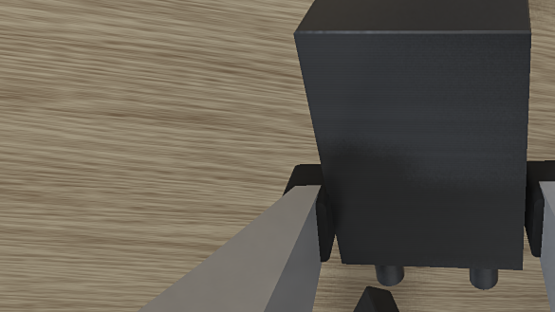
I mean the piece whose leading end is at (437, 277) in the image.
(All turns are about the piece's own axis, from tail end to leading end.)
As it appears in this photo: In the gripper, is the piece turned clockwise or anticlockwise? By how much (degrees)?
6.2° clockwise
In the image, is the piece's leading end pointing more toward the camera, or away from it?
away
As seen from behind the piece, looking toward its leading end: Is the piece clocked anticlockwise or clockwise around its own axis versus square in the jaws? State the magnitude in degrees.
6.2° clockwise
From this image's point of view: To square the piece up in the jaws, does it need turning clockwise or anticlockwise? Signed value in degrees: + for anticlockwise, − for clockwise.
+6.2
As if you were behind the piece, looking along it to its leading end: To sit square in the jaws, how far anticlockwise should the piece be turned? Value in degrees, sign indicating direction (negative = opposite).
+6.2
